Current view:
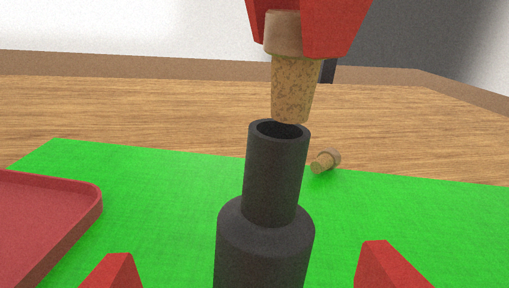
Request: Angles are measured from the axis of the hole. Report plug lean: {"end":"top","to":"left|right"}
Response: {"end":"top","to":"left"}
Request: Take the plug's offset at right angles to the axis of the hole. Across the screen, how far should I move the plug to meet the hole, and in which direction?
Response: 2.8 mm to the left
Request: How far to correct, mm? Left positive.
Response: 2.8 mm
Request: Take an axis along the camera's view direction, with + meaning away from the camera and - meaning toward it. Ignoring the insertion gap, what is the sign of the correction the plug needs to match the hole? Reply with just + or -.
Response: -
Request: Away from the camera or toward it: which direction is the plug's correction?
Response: Toward the camera.
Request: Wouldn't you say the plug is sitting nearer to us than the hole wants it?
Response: No
